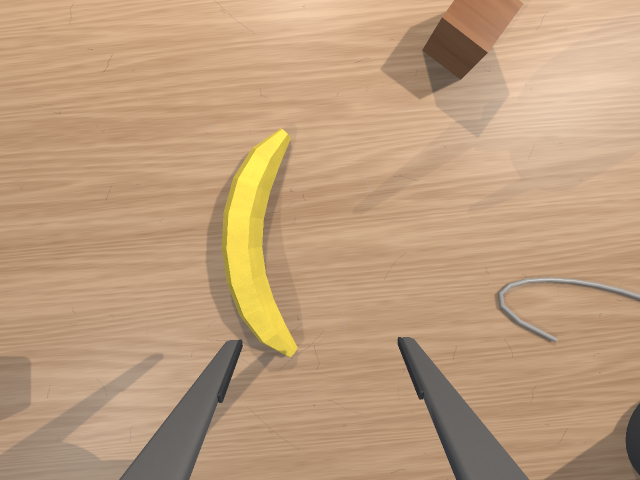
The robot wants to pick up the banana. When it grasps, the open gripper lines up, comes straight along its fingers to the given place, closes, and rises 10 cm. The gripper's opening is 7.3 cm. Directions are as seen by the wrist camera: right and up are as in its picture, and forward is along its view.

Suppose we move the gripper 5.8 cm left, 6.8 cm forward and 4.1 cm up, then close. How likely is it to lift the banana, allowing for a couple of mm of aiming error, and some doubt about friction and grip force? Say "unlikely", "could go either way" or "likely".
could go either way
